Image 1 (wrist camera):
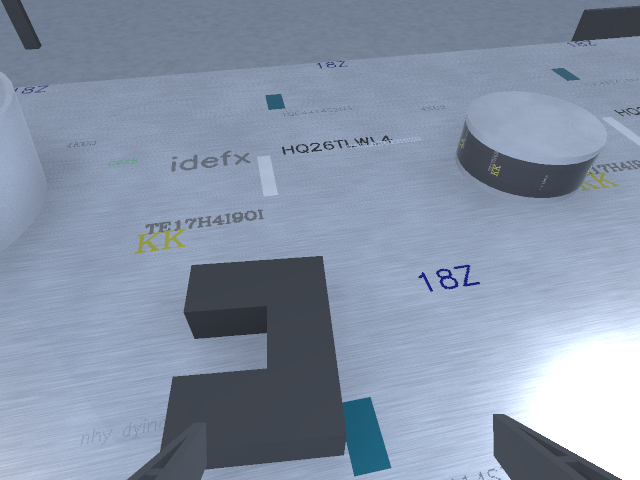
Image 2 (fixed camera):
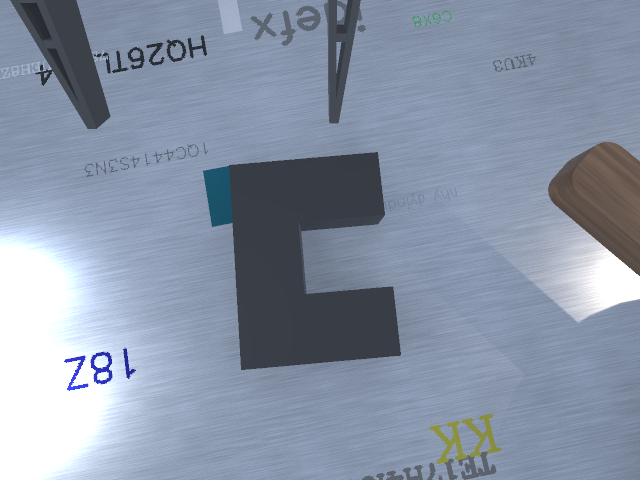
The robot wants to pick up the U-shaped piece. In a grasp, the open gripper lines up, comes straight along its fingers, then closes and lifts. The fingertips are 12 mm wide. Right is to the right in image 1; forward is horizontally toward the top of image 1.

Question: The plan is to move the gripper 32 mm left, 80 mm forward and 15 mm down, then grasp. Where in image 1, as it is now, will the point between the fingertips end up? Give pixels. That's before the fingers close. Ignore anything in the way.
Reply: [270, 263]

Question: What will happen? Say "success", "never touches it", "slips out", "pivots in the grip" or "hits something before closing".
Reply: never touches it

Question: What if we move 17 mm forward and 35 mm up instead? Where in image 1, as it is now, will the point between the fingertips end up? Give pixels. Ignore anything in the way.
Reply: [354, 322]

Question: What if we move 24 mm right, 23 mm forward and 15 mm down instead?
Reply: [412, 386]

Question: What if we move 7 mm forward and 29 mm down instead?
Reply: [345, 447]

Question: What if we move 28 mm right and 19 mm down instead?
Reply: [434, 460]

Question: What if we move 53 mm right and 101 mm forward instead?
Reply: [454, 209]

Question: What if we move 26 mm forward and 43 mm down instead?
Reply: [341, 409]
